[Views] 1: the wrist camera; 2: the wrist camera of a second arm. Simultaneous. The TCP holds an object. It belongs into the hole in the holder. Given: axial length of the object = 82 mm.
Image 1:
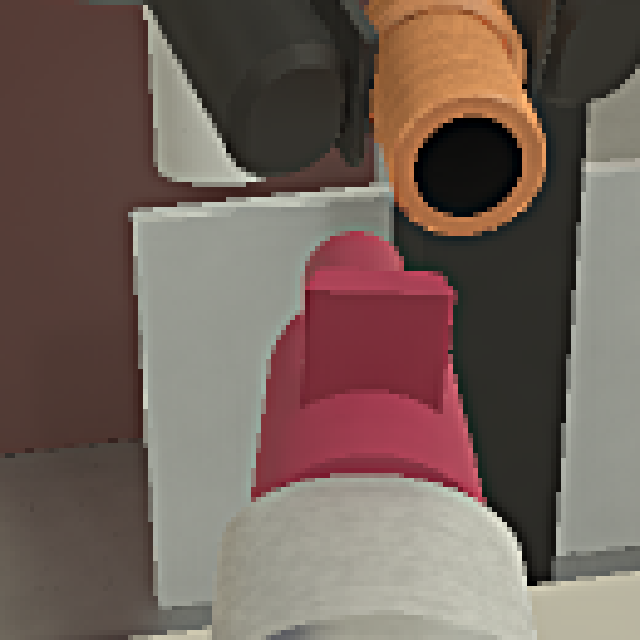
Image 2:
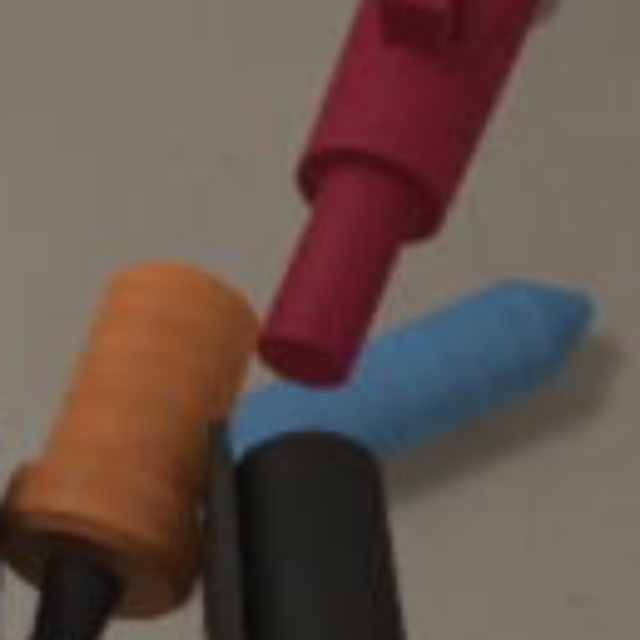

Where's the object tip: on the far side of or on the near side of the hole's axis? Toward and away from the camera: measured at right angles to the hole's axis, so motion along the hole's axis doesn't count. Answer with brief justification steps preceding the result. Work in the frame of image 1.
Image 1: leading end at (354, 276), hole at (468, 167)
Image 2: leading end at (301, 363), hole at (184, 308)
Let g be the gap along the axis, d the offset away from image 1's camera, and s the offset to the right in image 1
s ≈ -10.8 mm
In image 1 it looks 4.9 mm out along the axis: 0.45 g + 0.89 d + 0.08 s = 4.9
In image 2 it looks -0.9 mm out along the axis: 0.85 g - 0.52 d + 0.04 s = -0.9
Solving: g = 2.6 mm, d = 5.2 mm
Answer: far side

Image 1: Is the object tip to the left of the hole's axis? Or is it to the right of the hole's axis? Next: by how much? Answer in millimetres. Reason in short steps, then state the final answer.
Leading end at (354, 276), hole at (468, 167)
Gap along the axis ≈ 2.6 mm
Pushed straight in, it lands at (351, 261)
Its miss has a component of 137.2 px left
Scale that way ≈ 12.65 px/mm
Offset = 137.2 / 12.65 = 10.8 mm
Answer: 10.8 mm left

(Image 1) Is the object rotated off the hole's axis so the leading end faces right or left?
right
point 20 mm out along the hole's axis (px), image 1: (511, 290)
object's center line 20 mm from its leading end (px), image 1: (360, 397)
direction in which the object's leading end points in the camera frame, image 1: [0.08, -0.53, 0.84]
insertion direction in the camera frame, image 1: [0.00, -0.59, 0.81]
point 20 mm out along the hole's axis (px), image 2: (256, 110)
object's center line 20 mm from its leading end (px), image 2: (381, 166)
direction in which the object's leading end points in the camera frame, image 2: [-0.38, 0.87, -0.32]
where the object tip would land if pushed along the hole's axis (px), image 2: (292, 389)

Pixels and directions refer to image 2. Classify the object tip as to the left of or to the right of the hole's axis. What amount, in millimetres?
10.2 mm right

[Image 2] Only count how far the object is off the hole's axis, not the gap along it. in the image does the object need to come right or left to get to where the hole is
left
